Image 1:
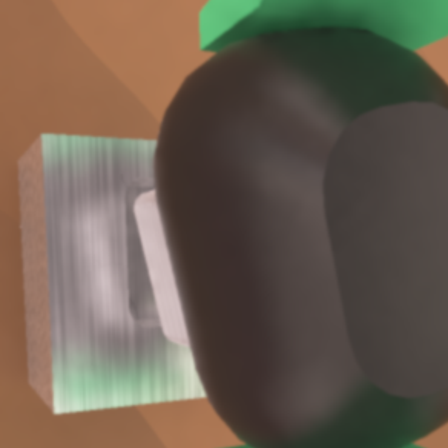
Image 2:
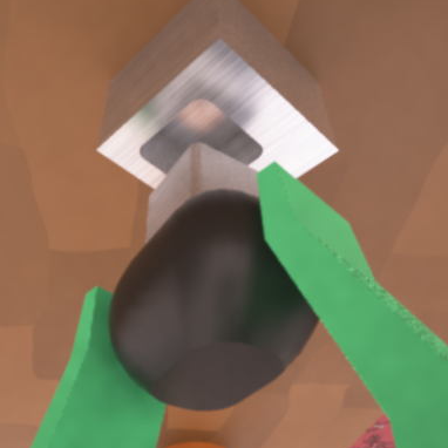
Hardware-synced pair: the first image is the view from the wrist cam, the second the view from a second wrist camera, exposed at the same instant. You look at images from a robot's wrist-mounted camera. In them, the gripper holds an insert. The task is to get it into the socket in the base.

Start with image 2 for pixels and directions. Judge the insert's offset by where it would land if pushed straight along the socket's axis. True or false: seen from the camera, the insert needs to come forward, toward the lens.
True
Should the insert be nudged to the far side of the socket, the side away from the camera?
No
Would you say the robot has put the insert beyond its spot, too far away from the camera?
Yes
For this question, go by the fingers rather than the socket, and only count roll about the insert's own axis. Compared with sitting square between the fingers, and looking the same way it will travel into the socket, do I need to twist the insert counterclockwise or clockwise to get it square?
clockwise
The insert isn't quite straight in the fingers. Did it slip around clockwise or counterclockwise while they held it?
It slipped around counterclockwise, 12 degrees.
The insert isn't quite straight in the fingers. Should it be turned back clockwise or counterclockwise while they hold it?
It should be turned back clockwise, 12 degrees.
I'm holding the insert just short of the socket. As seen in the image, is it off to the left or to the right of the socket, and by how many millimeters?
To the right, 1.6 mm
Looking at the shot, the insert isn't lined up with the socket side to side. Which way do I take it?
Left
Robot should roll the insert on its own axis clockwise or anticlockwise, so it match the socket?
clockwise
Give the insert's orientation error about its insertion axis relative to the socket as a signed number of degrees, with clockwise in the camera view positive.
-12°
